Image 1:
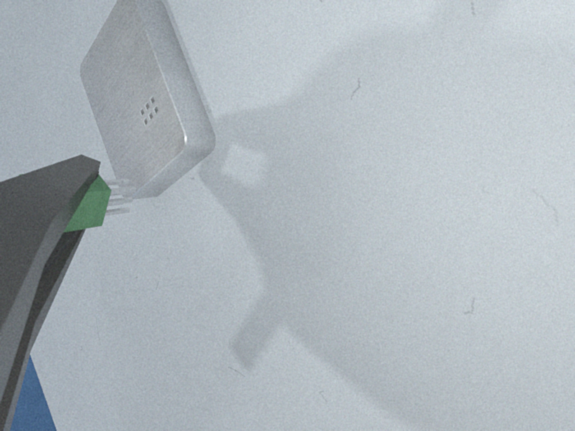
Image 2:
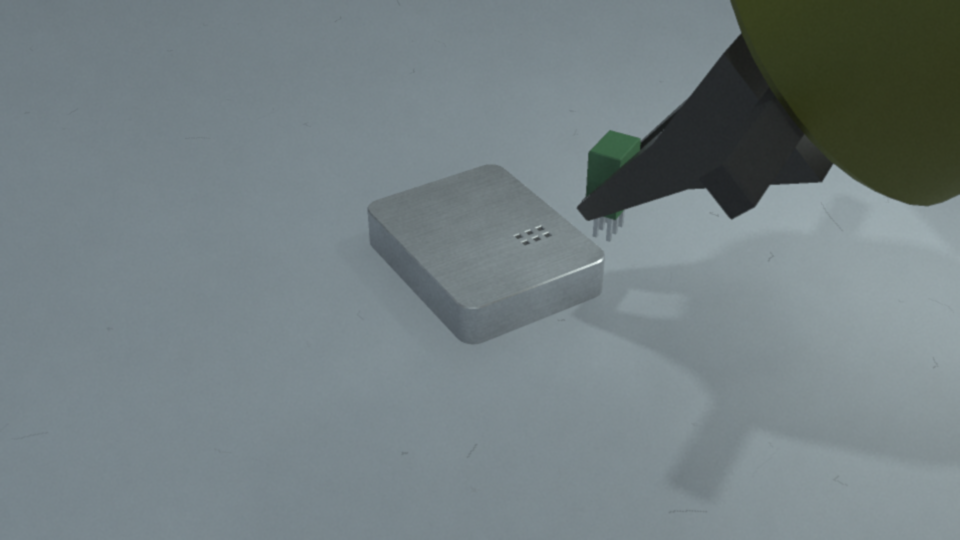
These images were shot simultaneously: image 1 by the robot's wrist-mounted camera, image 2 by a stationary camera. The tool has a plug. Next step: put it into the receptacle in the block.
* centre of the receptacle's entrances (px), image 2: (533, 235)
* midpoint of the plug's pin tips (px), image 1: (128, 195)
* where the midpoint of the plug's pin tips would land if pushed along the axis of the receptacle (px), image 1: (182, 190)
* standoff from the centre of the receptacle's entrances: 17.5 mm
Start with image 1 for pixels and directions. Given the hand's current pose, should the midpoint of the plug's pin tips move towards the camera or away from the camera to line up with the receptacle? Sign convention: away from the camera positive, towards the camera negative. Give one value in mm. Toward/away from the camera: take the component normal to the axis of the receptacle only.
15.4
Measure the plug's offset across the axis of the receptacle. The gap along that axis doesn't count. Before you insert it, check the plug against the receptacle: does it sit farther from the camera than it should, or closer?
Closer
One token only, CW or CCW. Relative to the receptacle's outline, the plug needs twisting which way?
CW
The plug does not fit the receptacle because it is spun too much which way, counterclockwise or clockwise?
counterclockwise
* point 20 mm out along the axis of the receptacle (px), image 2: (535, 171)
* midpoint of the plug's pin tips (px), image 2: (608, 230)
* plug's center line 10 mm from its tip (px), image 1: (90, 199)
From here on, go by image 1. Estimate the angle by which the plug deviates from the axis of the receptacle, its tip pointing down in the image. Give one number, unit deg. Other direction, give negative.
0
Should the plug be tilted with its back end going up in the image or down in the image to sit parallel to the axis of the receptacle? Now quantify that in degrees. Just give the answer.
0 degrees
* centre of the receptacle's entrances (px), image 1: (148, 110)
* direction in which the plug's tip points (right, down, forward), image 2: [0.00, 0.80, 0.60]
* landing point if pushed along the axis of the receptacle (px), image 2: (603, 288)
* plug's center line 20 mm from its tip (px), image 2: (613, 159)
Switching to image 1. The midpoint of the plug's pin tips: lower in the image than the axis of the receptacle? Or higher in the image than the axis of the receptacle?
lower
